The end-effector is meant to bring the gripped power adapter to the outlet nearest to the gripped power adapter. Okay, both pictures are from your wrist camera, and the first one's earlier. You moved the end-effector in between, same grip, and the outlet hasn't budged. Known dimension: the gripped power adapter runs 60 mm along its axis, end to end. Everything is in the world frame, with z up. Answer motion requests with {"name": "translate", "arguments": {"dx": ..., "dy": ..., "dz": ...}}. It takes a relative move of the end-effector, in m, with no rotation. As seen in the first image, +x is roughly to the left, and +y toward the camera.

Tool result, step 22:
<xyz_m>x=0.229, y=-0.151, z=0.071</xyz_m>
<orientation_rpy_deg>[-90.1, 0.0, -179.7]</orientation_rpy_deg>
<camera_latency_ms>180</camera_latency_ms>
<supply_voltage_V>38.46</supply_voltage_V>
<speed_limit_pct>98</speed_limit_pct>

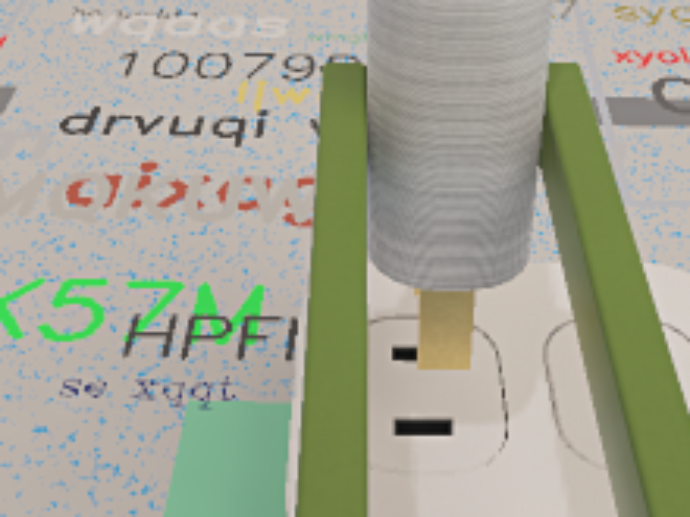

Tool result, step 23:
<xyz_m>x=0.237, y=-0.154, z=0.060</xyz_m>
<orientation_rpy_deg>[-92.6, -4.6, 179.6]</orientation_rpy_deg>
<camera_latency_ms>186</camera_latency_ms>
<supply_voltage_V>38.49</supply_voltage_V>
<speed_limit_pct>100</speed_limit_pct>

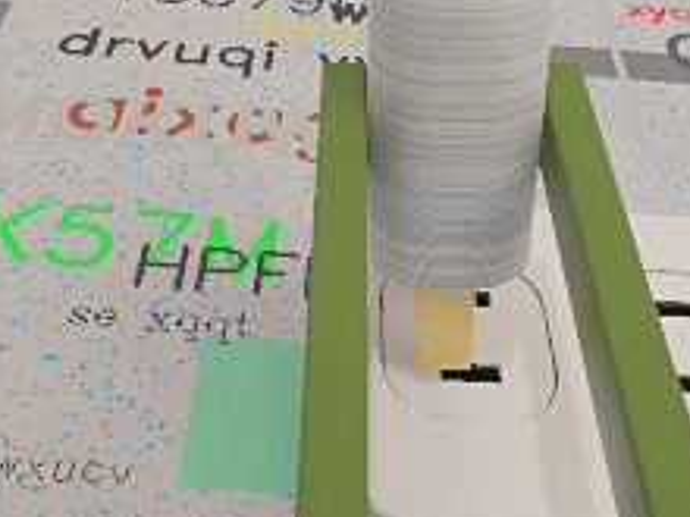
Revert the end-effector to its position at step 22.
{"name": "translate", "arguments": {"dx": -0.008, "dy": 0.003, "dz": 0.011}}
